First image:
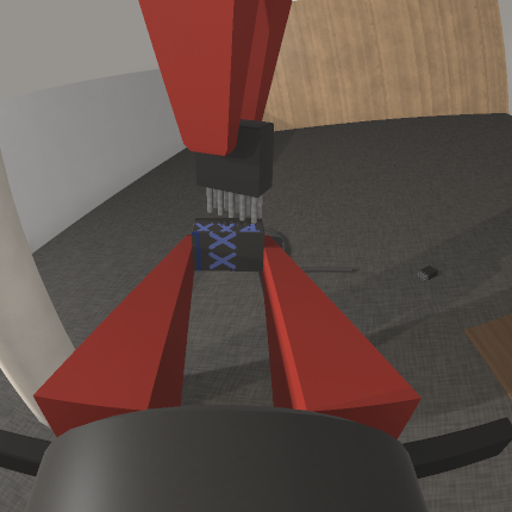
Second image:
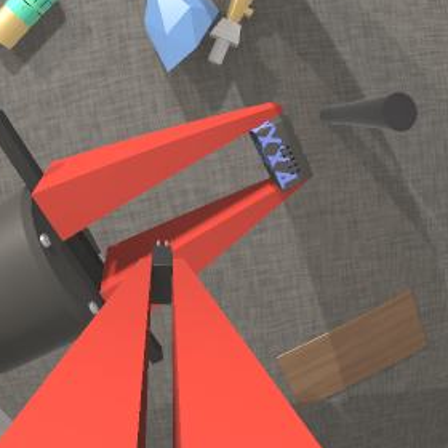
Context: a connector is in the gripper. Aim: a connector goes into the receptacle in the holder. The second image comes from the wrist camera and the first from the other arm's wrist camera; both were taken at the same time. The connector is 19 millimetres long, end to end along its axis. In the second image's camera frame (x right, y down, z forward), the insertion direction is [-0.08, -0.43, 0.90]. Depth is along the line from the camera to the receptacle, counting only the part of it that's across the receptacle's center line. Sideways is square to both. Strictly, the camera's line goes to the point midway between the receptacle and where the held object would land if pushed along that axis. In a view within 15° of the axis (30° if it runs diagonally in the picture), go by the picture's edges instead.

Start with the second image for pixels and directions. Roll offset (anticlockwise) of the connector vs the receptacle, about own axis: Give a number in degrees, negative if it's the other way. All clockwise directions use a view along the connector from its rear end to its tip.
-30
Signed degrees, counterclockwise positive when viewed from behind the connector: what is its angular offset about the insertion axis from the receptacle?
-30
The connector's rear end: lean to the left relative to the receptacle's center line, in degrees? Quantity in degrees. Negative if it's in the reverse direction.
5
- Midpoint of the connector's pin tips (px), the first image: (234, 214)
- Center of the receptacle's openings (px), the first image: (235, 223)
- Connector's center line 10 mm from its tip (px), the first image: (233, 168)
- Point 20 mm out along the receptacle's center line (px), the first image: (236, 171)
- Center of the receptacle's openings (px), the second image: (290, 160)
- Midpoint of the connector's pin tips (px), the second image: (162, 255)
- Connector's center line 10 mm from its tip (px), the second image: (162, 270)
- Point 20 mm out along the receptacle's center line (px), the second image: (309, 176)
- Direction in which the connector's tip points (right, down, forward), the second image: [0.00, -0.45, 0.89]
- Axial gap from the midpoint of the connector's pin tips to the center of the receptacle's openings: 25 mm
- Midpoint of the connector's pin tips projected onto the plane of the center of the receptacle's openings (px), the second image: (157, 227)
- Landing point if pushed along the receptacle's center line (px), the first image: (232, 313)
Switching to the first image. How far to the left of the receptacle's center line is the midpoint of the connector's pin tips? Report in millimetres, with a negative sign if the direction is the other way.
0
